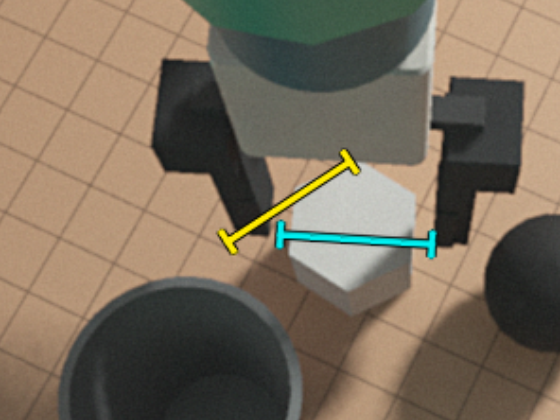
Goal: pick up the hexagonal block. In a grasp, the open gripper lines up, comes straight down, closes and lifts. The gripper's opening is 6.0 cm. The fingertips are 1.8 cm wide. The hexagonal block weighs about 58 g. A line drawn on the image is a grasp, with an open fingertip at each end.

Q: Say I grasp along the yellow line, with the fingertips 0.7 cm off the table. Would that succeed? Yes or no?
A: No
